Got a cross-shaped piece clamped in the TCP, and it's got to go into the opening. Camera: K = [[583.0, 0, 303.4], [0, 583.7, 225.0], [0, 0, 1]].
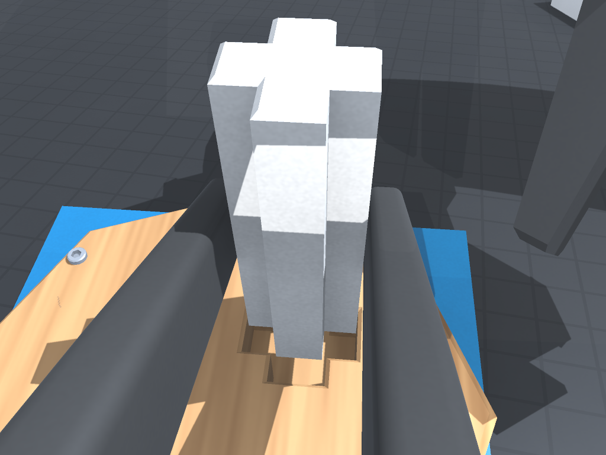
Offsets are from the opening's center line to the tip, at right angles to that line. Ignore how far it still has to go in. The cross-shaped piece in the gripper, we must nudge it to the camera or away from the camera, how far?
Away from the camera, 0.8 mm.

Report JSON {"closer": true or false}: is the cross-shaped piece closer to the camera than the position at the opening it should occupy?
{"closer": true}

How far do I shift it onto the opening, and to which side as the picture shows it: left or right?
0.8 mm to the left
